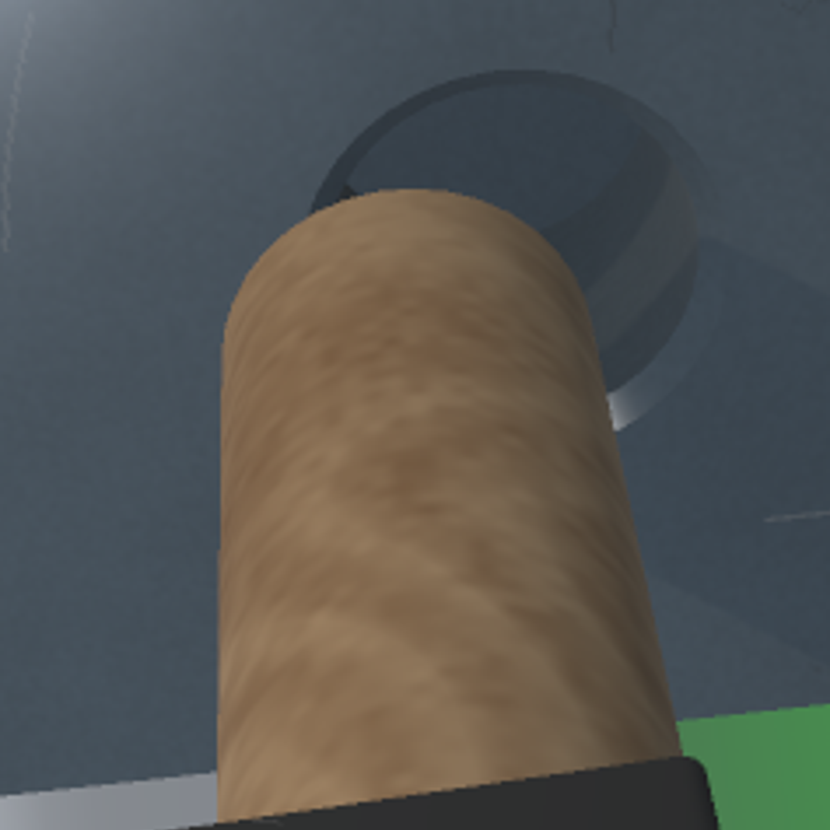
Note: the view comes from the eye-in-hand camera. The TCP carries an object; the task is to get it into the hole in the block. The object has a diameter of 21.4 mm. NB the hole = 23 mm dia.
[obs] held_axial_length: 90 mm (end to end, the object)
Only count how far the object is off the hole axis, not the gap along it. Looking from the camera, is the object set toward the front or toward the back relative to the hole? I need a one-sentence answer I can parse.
It is set toward the front.
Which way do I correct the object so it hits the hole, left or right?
right
